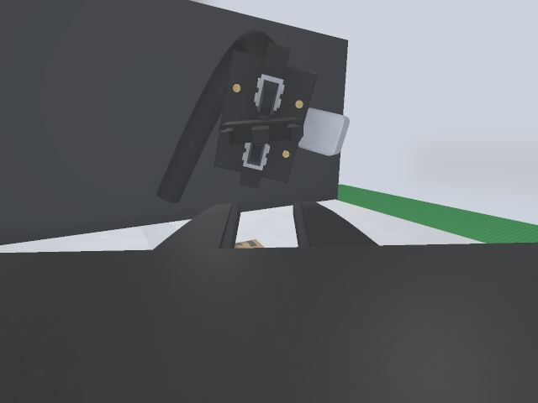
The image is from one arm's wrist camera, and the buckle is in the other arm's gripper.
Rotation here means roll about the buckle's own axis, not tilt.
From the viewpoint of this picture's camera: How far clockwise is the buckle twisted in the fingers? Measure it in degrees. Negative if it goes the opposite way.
-17.3
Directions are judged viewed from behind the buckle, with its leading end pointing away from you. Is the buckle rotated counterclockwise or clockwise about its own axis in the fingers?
clockwise
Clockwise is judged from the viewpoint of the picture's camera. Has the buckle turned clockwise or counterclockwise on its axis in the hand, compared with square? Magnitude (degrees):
17.3° counterclockwise
